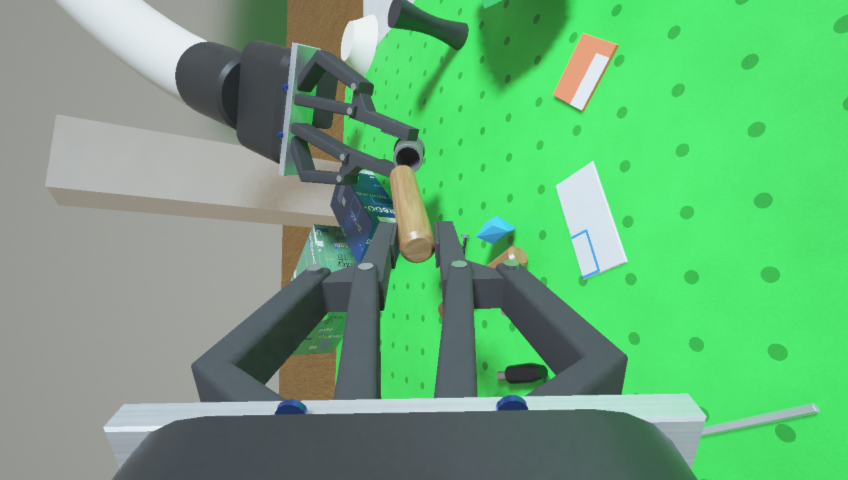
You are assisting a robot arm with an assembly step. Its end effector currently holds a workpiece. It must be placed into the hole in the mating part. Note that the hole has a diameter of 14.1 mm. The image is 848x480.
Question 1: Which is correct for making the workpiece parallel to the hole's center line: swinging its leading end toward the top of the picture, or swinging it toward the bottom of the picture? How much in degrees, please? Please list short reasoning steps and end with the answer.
Leading end at [402, 176]
50 mm back along its center line: [410, 214]
If it were straight, that would be at [396, 203]
The difference has a component of 11.3 px toward the bottom of the picture
At about 2.21 px/mm, that's 11.3 / 2.21 = 5.1 mm
Its rear end leans asin(5.1 / 50) = 6° that way, so its leading end points toward the top of the picture
Final answer: Down, 6 deg
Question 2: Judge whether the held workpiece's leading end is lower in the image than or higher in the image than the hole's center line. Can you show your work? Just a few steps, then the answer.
Leading end at [402, 176], hole at [407, 159]
Gap along the axis ≈ 25.8 mm
Pushed straight in, it lands at [404, 166]
Its miss has a component of 7.2 px toward the bottom of the picture
Scale that way ≈ 1.68 px/mm
Offset = 7.2 / 1.68 = 4.3 mm
Final answer: Lower
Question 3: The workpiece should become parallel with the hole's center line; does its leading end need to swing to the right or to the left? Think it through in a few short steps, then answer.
Leading end at [402, 176]
50 mm back along its center line: [410, 214]
If it were straight, that would be at [396, 203]
The difference has a component of 13.6 px to the right
At about 2.31 px/mm, that's 13.6 / 2.31 = 5.9 mm
Its rear end leans asin(5.9 / 50) = 7° that way, so its leading end points to the left
Final answer: Right
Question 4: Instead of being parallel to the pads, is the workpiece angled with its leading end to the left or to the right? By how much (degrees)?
Left, 7 deg
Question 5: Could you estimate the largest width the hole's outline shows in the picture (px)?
24 px
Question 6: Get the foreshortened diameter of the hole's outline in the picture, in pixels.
24 px
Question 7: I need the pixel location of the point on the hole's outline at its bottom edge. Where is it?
[408, 170]
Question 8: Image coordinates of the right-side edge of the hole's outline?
[419, 159]
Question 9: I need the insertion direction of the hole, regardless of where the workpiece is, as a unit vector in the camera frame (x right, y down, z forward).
[0.00, -0.37, 0.93]
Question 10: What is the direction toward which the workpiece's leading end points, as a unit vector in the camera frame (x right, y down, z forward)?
[-0.11, -0.46, 0.88]
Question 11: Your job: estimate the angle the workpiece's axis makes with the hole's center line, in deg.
9 deg
